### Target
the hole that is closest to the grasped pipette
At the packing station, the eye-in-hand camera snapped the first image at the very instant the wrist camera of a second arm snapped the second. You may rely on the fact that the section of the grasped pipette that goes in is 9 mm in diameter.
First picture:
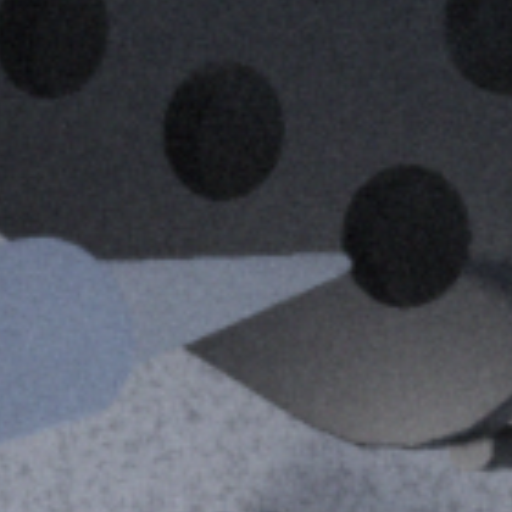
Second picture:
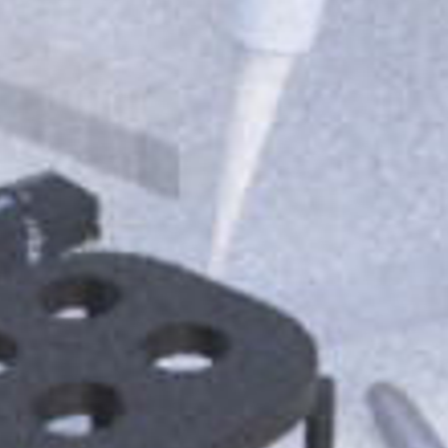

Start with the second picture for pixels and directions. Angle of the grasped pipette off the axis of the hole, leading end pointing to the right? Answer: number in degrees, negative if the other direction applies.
-12
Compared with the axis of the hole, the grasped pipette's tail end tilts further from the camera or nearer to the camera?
Nearer
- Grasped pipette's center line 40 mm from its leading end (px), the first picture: [65, 327]
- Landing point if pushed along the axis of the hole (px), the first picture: [407, 277]
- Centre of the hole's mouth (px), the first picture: [405, 236]
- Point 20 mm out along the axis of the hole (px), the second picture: [183, 233]
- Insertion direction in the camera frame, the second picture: [0.04, 0.87, 0.49]
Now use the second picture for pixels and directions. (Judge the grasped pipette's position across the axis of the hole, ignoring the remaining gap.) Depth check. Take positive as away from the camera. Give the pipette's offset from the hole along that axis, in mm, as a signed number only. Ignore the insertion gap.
-0.7
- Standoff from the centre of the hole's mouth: 13.3 mm
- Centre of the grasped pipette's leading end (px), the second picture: [209, 273]
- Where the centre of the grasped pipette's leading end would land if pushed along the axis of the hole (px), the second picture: [210, 347]
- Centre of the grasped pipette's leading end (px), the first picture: [342, 263]
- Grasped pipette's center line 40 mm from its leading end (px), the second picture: [266, 39]
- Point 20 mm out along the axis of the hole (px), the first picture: [302, 209]
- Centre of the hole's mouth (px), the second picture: [184, 345]
